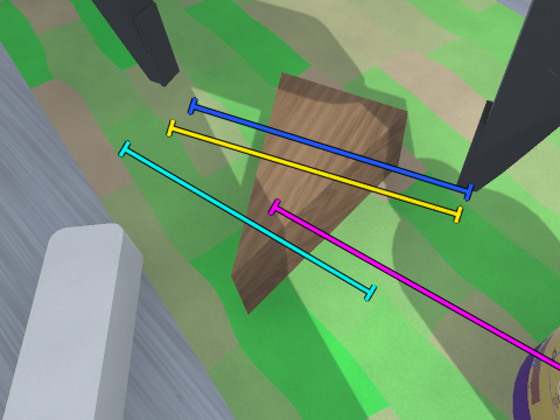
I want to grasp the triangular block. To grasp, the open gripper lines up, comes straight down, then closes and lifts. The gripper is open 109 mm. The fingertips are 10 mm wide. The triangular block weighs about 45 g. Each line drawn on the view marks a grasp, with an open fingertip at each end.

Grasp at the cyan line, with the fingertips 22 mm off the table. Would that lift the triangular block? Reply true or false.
true
